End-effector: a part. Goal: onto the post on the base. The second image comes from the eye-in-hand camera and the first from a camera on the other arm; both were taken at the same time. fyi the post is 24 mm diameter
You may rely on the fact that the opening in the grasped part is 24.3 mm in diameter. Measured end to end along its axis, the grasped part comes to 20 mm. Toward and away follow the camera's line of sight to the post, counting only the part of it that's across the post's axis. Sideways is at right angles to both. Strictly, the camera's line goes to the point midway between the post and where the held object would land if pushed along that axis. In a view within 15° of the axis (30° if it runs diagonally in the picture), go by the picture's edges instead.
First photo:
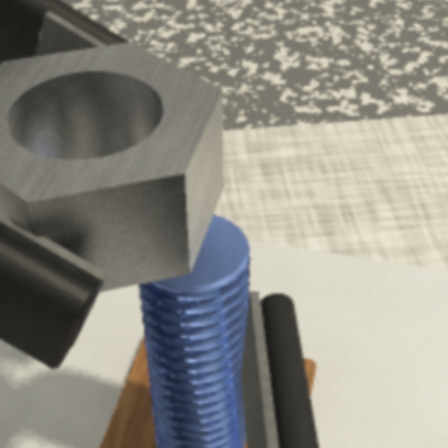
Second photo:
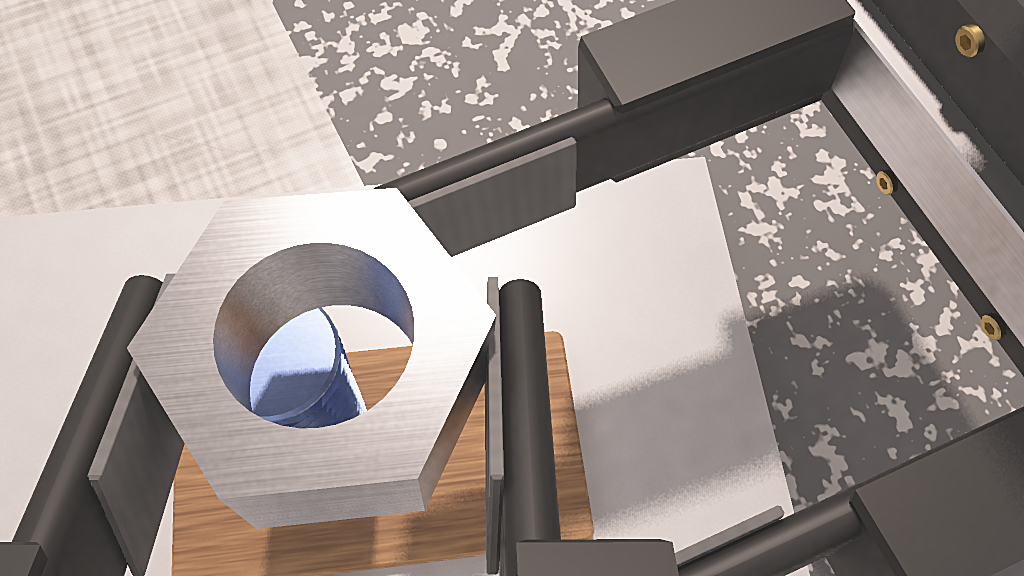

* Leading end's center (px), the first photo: (101, 212)
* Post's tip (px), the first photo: (192, 247)
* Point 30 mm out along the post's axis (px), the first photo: (186, 118)
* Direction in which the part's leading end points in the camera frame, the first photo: [0.02, 0.68, 0.73]
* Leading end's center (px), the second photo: (336, 383)
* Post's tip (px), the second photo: (268, 352)
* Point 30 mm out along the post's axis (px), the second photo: (223, 275)
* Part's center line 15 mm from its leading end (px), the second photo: (321, 346)
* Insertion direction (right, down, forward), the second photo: [-0.05, 0.41, 0.91]
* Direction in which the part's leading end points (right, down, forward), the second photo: [-0.05, 0.41, 0.91]
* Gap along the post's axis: 17 mm
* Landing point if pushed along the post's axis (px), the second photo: (350, 417)
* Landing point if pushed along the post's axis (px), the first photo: (112, 281)

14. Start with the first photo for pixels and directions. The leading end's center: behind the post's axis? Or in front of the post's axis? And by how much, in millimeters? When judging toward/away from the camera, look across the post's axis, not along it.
7 mm in front

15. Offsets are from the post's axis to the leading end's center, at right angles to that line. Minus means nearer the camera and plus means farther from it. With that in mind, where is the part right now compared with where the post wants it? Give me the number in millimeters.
-7 mm

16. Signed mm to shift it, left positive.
-16 mm

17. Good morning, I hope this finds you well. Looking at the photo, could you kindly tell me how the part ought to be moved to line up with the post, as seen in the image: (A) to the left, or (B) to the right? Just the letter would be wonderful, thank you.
B
